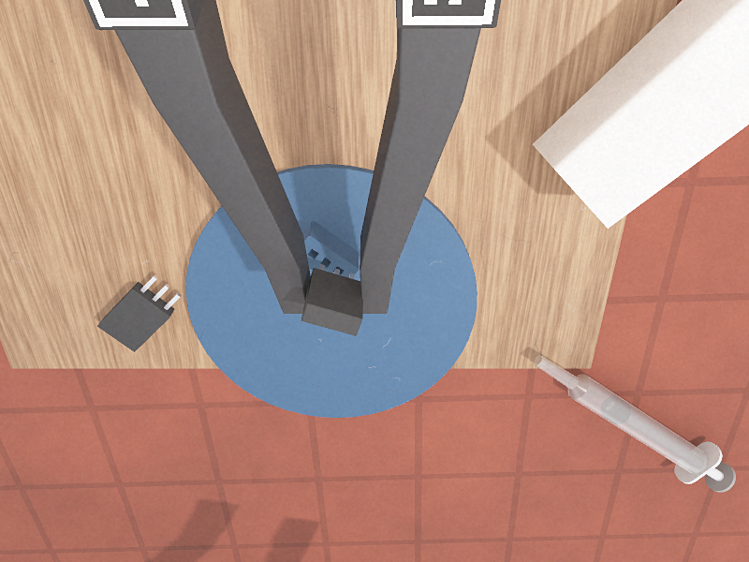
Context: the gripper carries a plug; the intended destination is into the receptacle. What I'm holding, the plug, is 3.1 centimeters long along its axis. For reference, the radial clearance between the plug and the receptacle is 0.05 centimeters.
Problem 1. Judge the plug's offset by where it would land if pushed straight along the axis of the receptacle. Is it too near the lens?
No

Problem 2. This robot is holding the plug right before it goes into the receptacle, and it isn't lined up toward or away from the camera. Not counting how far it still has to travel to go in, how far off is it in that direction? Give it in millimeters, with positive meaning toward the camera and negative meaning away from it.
-2.2 mm

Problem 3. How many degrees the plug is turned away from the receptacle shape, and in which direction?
19° counterclockwise

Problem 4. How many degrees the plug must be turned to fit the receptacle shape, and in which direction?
19° clockwise

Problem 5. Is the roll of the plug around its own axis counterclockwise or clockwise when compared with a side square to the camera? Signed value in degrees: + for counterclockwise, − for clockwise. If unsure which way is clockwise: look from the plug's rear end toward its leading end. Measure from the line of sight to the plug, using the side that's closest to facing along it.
-12

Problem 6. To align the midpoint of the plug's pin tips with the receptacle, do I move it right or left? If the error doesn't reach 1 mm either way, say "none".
Left

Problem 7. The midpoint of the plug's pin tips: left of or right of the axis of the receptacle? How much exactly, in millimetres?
3.9 mm right

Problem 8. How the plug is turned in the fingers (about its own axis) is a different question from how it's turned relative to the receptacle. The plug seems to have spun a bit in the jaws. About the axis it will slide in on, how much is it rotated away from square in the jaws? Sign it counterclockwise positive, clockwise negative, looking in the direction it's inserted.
-19°

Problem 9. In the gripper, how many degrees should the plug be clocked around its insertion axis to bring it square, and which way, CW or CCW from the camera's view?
19° CCW

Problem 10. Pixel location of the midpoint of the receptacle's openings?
(325, 263)

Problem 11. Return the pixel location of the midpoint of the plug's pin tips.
(336, 270)

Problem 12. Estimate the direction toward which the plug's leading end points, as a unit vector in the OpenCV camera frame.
[-0.02, -0.48, 0.88]

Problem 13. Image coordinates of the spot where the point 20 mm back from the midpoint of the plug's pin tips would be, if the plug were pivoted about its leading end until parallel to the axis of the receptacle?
(333, 302)

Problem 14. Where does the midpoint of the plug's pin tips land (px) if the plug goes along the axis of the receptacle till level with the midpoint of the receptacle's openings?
(337, 270)

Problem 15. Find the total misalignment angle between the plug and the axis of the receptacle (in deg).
1
